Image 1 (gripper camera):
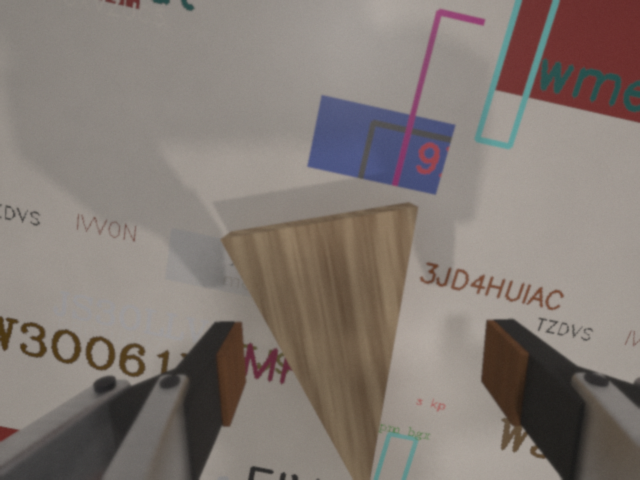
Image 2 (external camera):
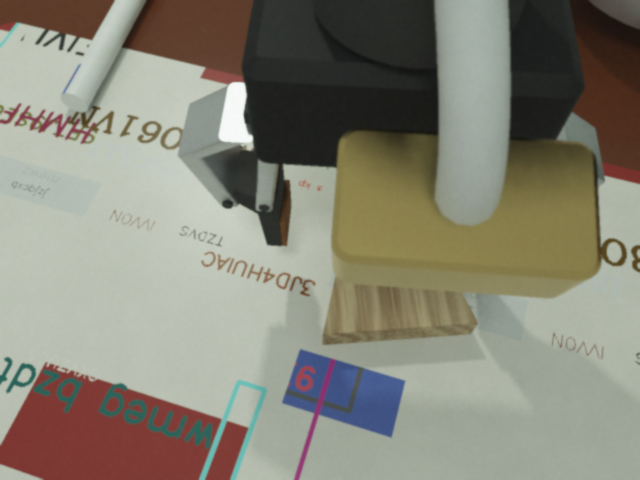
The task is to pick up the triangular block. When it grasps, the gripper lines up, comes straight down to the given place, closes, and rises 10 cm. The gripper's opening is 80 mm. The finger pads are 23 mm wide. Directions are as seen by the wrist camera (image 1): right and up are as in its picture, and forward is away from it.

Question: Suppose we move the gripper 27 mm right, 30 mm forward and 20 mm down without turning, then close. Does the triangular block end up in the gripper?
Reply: No
